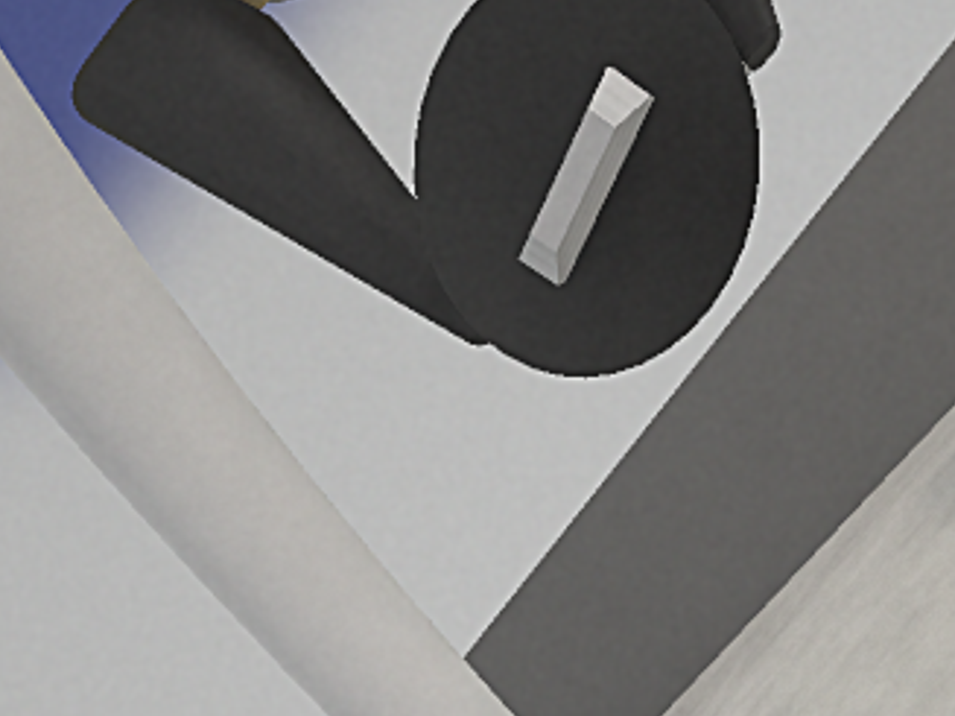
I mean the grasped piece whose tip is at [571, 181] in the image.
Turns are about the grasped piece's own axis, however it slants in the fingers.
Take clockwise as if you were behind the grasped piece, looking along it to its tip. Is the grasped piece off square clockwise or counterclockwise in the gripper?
clockwise
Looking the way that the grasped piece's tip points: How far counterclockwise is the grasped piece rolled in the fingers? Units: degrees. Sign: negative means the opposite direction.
-16
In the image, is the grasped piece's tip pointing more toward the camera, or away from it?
toward
